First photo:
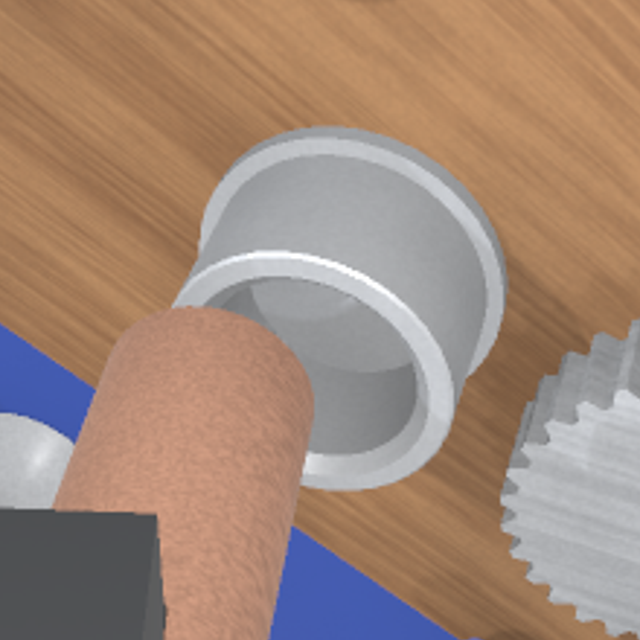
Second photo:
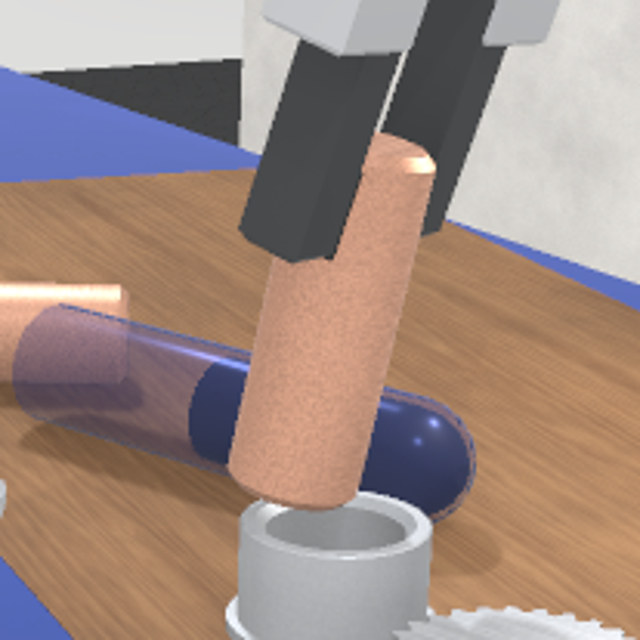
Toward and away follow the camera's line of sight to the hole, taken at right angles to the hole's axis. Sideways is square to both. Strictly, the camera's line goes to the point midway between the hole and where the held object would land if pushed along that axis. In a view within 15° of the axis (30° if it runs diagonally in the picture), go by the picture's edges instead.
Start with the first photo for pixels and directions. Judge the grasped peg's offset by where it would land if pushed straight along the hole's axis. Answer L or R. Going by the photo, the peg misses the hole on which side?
L
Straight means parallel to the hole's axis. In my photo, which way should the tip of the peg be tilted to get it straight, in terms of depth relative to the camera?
Toward the camera
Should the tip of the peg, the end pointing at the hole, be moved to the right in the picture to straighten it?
Yes
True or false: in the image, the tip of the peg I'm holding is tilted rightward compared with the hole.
False
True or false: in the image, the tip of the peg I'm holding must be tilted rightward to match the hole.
True
